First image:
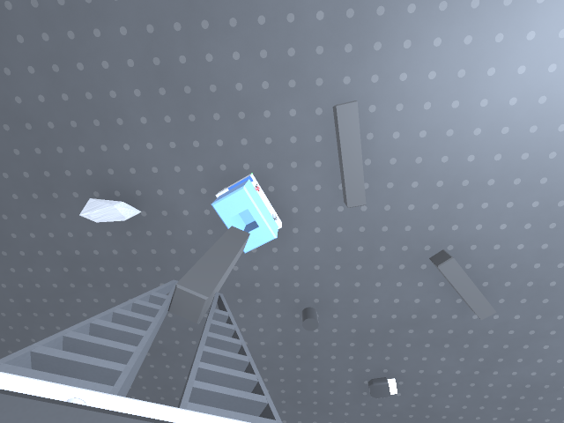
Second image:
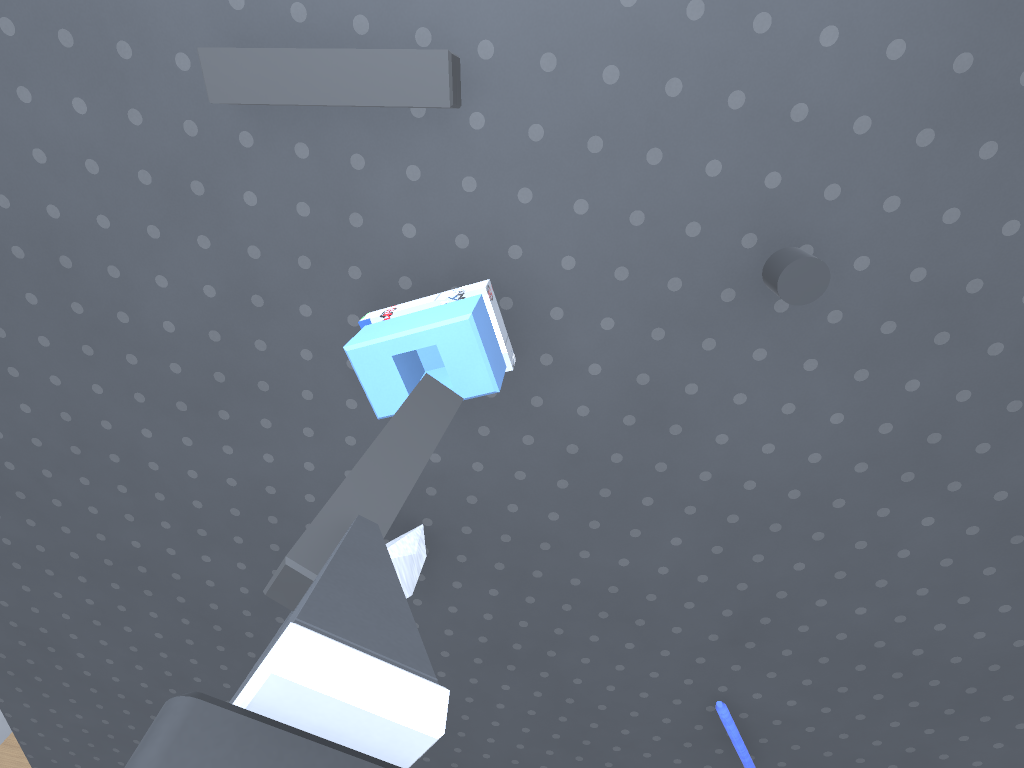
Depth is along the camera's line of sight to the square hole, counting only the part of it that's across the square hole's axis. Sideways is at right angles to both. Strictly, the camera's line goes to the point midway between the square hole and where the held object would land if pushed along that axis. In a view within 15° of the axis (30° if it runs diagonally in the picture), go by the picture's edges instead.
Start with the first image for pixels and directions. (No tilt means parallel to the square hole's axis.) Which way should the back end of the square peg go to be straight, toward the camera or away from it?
Away from the camera, by 3°.
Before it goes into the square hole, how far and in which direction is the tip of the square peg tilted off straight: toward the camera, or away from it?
3° away from the camera
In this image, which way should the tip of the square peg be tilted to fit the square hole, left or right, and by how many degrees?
Left, 5 degrees
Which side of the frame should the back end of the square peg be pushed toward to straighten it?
Right
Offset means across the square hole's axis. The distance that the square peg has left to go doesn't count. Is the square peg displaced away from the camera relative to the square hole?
Yes
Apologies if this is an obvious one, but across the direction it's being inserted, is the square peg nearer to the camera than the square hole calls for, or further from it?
further
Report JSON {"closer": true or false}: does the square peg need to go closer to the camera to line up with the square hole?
{"closer": true}
